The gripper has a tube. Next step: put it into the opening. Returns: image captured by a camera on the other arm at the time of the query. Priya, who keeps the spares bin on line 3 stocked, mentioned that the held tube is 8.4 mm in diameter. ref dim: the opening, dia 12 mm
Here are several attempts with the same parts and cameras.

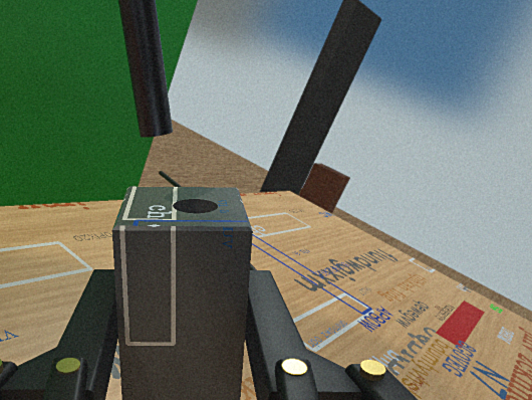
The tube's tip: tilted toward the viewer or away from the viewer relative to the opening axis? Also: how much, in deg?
toward, 2 deg
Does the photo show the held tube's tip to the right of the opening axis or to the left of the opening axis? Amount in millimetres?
left, 10.1 mm
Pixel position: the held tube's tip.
(156, 133)

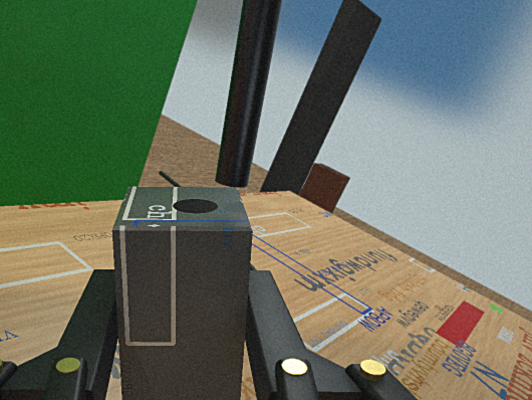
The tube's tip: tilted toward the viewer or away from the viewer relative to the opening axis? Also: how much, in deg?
toward, 1 deg
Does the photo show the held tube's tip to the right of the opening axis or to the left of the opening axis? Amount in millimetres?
right, 9.1 mm
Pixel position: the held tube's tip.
(231, 182)
